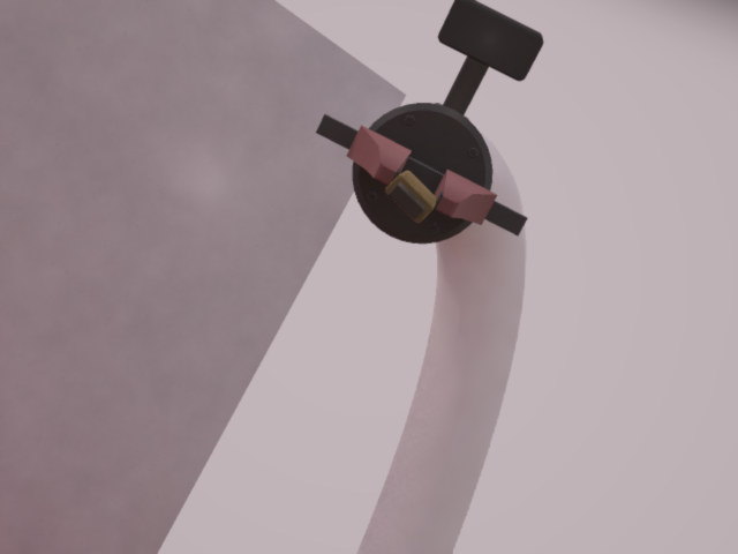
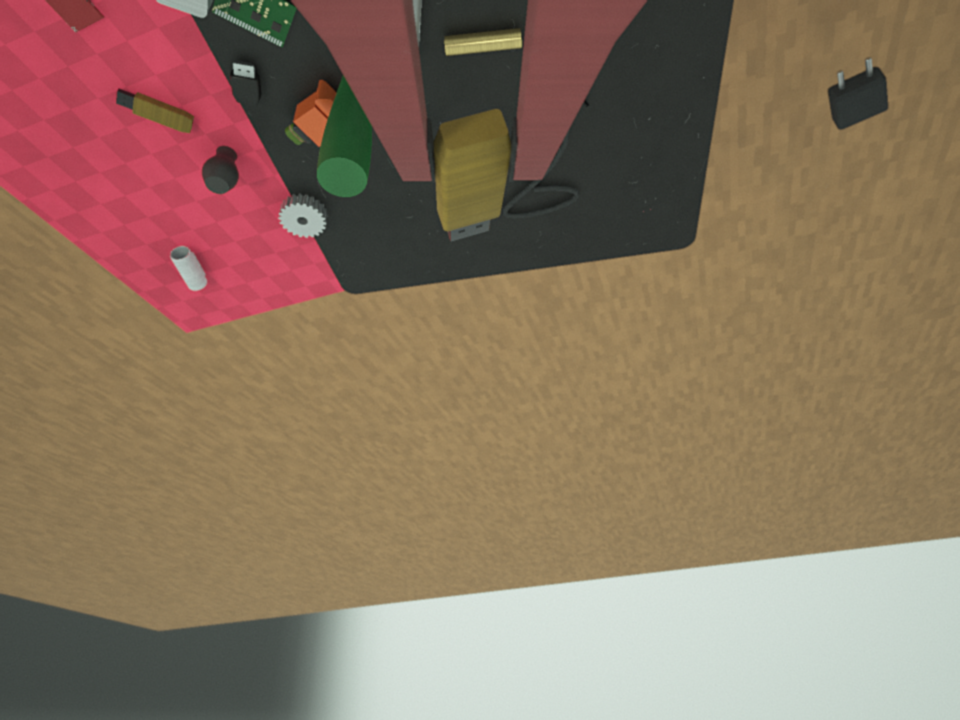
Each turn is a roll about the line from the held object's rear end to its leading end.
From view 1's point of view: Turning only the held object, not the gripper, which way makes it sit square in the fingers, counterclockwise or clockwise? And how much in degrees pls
Counterclockwise, 17°
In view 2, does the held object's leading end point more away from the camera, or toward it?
Away
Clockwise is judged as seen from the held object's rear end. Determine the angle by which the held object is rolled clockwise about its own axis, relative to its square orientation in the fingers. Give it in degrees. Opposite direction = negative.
-17
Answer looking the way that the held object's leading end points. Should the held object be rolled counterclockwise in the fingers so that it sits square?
No
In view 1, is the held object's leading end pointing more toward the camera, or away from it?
Toward
